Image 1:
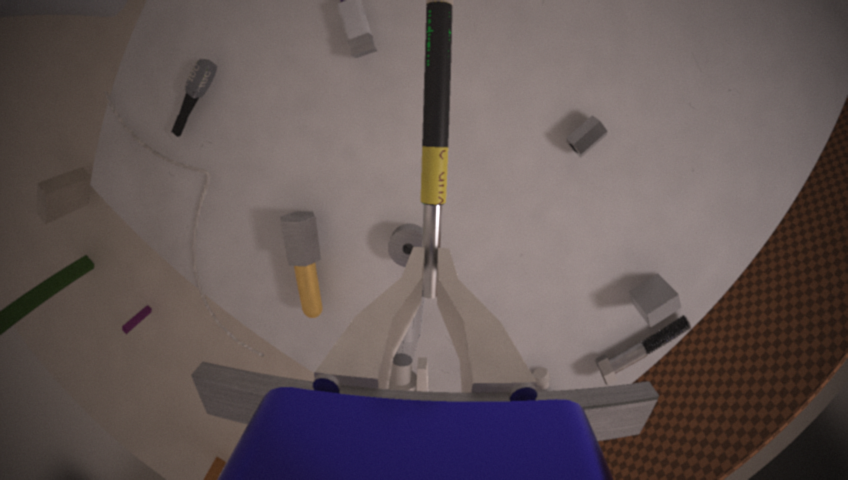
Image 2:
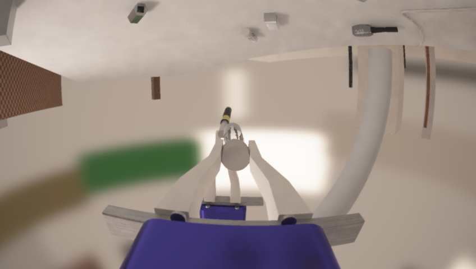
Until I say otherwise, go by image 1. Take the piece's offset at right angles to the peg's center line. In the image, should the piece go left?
No
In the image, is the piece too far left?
Yes
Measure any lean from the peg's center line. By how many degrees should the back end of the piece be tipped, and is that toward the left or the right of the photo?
3°, toward the right.
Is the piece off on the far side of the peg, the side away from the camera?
Yes
